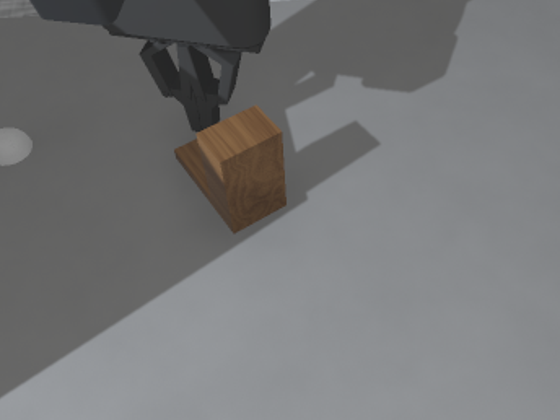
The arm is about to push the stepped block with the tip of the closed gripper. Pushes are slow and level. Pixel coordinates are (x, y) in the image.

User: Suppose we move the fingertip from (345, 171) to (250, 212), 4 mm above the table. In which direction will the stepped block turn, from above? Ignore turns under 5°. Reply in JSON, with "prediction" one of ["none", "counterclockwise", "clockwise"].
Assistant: {"prediction": "clockwise"}

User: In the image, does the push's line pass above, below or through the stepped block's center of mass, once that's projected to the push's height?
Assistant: Below it

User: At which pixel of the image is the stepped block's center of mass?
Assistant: (238, 170)

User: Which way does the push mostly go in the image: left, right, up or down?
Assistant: left
